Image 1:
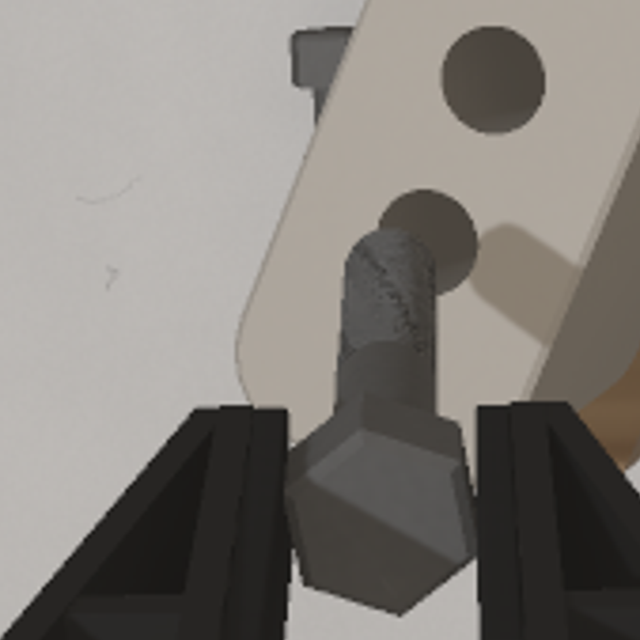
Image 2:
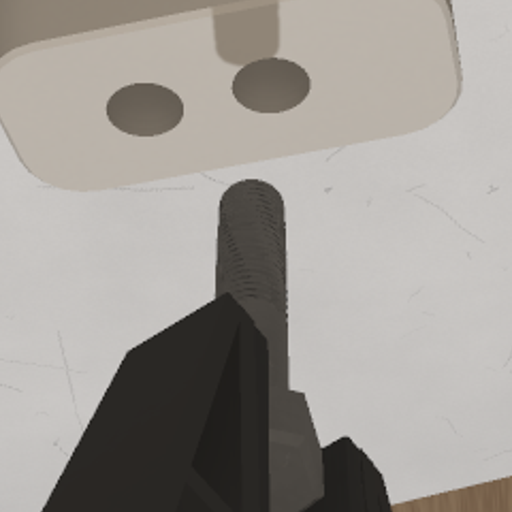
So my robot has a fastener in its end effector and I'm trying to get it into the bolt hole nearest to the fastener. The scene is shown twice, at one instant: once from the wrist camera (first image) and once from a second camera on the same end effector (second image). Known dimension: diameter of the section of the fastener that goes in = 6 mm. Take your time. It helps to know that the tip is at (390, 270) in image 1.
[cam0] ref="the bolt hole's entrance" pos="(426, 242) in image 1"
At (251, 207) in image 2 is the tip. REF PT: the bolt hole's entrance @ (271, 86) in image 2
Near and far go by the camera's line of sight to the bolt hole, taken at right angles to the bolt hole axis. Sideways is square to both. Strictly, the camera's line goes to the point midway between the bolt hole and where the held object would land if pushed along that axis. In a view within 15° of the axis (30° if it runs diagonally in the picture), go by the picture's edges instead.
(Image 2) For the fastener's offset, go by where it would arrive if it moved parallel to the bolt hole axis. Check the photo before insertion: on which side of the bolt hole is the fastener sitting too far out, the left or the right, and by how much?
The left, 2 mm
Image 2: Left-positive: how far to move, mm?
-2 mm
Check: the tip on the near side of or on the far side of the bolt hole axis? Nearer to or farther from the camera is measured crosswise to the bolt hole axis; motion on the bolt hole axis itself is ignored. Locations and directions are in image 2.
Near side
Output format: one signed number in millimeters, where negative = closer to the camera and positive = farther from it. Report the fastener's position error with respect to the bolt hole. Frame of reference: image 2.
-2
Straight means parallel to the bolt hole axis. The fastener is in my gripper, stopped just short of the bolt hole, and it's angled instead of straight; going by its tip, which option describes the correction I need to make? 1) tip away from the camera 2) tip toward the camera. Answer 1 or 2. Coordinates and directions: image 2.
2
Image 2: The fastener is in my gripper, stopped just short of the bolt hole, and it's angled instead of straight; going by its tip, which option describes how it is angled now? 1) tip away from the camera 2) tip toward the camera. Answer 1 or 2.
1
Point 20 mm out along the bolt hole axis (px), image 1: (325, 291)
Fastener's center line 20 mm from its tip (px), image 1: (386, 388)
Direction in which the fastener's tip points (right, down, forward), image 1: [0.02, -0.30, 0.95]
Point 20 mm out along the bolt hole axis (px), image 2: (281, 252)
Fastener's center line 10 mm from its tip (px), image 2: (251, 266)
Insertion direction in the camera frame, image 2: [-0.04, -0.83, 0.56]
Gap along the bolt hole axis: 0.016 m
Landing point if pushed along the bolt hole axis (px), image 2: (244, 72)
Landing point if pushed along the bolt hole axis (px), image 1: (468, 232)
